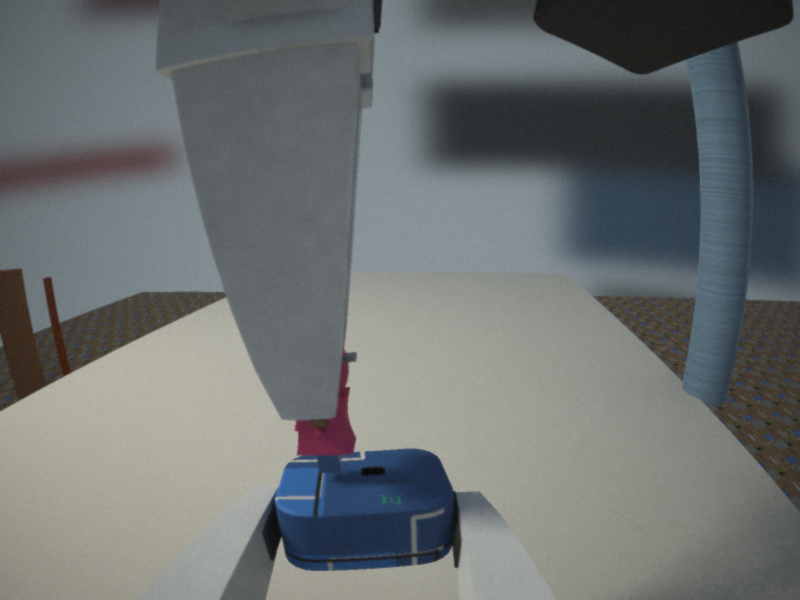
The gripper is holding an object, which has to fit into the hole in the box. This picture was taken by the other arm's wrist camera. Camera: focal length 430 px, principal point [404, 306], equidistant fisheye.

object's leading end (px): [330, 468]
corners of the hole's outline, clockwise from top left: [361, 467], [384, 466], [385, 474], [362, 475]
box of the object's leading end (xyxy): [319, 464, 342, 473]
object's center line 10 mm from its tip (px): [324, 432]
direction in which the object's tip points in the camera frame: [0.06, 0.97, 0.23]
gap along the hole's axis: 2.7 mm
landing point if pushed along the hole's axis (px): [331, 478]

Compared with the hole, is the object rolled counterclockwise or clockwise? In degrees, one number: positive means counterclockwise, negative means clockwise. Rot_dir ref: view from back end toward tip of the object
-6

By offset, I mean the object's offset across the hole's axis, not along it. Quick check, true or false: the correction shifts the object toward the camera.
False

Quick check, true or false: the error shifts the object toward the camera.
True

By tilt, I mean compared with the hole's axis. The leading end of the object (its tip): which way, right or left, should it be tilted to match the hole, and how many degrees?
Left, 3°

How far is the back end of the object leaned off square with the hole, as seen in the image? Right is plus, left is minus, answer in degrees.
-3°

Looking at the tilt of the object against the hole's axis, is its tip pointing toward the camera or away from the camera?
away
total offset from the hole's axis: 10.4 mm
